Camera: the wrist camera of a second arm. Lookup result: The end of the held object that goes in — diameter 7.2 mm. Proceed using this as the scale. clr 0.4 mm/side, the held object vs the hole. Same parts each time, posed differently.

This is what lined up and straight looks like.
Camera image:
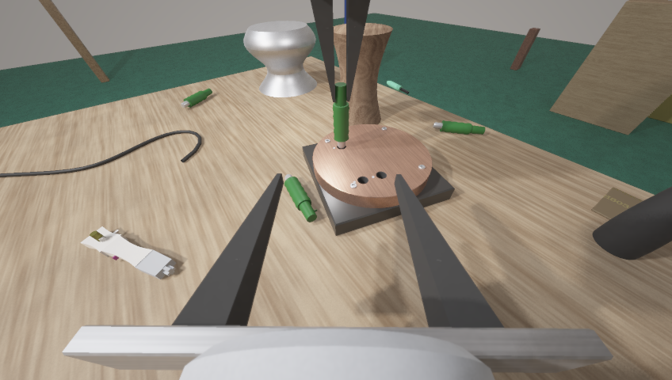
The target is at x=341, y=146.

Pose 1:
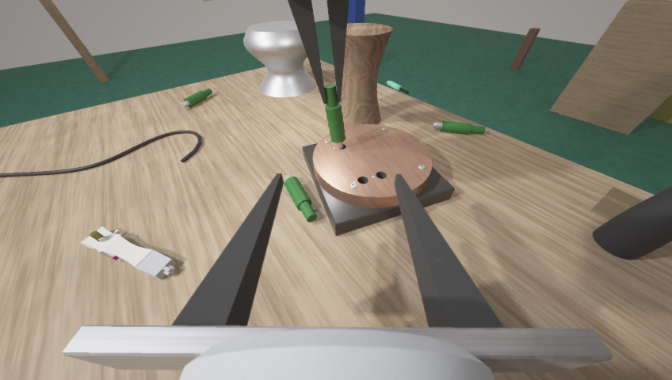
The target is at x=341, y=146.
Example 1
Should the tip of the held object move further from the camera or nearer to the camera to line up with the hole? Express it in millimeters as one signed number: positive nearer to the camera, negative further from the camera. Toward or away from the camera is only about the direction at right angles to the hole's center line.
-1.7
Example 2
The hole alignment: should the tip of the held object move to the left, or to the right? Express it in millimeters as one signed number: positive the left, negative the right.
-1.7

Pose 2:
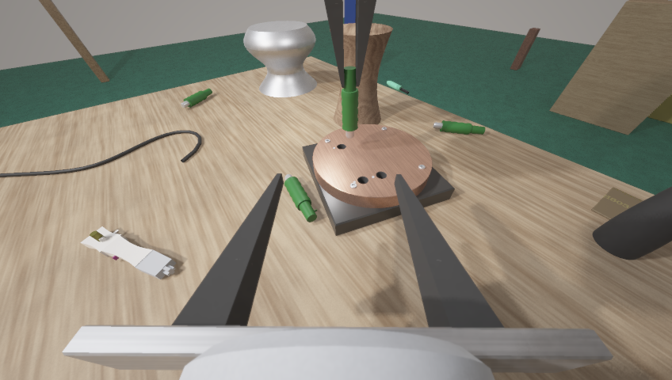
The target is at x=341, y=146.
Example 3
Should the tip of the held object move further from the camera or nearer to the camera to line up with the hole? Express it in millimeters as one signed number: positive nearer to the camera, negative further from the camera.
-1.4
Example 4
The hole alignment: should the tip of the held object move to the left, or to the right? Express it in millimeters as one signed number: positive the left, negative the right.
7.8

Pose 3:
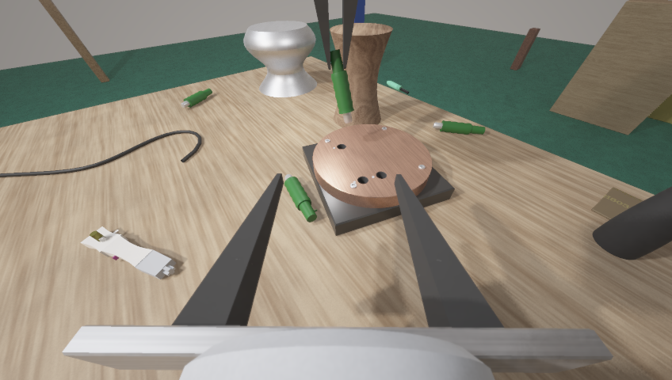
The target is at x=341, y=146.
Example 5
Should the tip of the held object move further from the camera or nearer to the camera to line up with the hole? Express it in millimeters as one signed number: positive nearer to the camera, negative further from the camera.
8.2
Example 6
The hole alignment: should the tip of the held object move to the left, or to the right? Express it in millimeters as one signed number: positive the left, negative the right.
6.5

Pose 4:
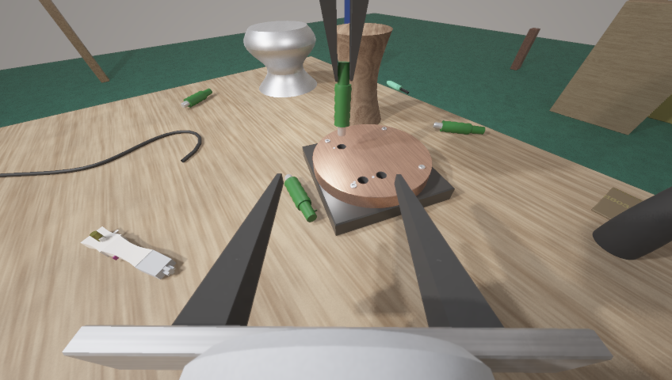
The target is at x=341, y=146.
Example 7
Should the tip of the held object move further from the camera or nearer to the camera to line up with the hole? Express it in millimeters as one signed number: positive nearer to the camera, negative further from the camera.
-3.2
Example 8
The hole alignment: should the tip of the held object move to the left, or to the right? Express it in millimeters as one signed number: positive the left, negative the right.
0.3

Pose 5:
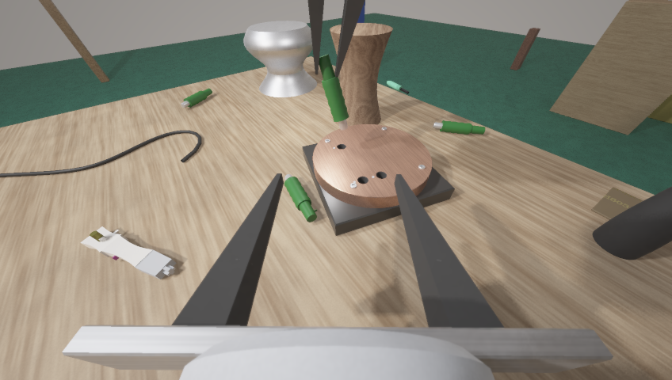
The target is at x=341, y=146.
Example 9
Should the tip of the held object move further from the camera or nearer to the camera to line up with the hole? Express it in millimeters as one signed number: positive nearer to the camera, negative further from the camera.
-3.0
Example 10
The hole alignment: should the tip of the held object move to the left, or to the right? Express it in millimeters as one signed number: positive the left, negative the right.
2.7

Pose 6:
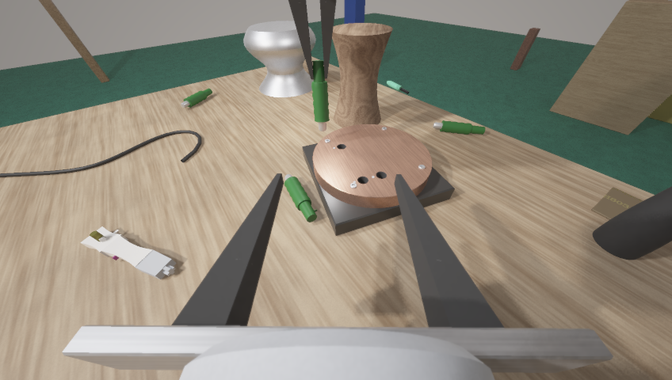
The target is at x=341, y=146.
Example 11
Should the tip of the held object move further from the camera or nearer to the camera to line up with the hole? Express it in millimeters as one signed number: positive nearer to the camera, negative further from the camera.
9.8
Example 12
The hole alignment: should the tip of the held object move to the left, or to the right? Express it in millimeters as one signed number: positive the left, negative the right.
-16.6
